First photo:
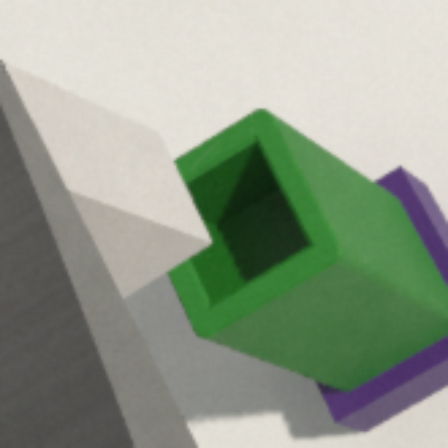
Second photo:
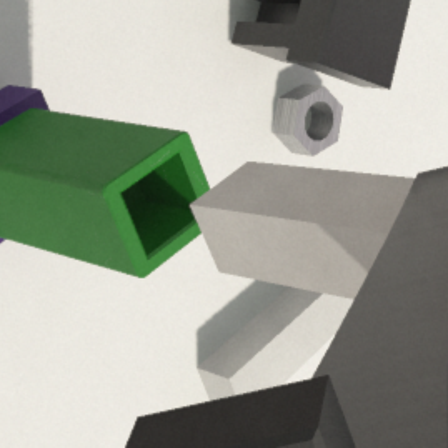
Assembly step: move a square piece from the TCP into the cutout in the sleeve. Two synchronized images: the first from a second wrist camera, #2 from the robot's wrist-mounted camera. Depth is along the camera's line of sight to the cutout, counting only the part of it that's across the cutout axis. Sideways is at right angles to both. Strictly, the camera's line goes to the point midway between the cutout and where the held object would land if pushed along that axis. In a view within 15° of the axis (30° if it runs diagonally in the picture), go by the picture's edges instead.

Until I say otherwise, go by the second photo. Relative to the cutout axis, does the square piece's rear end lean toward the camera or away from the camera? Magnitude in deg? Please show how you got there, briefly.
If it were straight, the square piece would be seen about 41° from end-on
It's seen about 39° from end-on
Its rear end leans 41 - 39 = 2° toward the camera, so its tip points away from the camera
Final answer: toward, 2 degrees

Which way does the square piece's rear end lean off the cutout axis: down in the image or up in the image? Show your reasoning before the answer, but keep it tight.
Tip at (233, 215)
30 mm back along its center line: (342, 232)
If it were straight, that would be at (345, 239)
The difference has a component of 7.0 px up in the image
At about 5.98 px/mm, that's 7.0 / 5.98 = 1.2 mm
Its rear end leans asin(1.2 / 30) = 2° that way, so its tip points down in the image
Final answer: up

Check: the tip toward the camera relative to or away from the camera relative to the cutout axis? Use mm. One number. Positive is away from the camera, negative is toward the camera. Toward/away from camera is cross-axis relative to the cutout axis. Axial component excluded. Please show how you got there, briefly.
The second photo: tip at (233, 215), cutout at (165, 203)
The first photo: tip at (135, 218), cutout at (232, 220)
Let g be the gap along the axis, d the offset away from the second photo's camera, and s the offset downward in the second photo
s ≈ -0.5 mm
In the second photo it looks 12.9 mm out along the axis: 0.61 g + 0.79 d = 12.9
In the first photo it looks 5.0 mm across the axis (down is positive): -0.98 d - 0.19 s = 5.0
Solving: g = 27.6 mm, d = -5.0 mm
Final answer: -5.0

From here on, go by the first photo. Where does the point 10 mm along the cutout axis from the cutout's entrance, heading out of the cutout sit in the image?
(204, 206)

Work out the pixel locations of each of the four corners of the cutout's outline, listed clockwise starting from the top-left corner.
(160, 197), (254, 140), (308, 244), (209, 303)

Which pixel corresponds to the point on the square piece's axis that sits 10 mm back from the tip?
(97, 204)

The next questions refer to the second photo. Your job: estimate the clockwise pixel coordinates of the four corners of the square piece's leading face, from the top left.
(189, 204), (247, 161), (274, 226), (218, 272)

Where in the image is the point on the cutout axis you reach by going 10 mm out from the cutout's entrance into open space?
(195, 210)

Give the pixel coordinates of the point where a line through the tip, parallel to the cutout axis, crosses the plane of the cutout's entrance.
(146, 196)

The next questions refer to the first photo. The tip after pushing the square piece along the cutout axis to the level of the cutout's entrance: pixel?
(218, 257)

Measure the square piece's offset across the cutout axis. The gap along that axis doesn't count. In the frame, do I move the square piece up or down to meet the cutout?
up
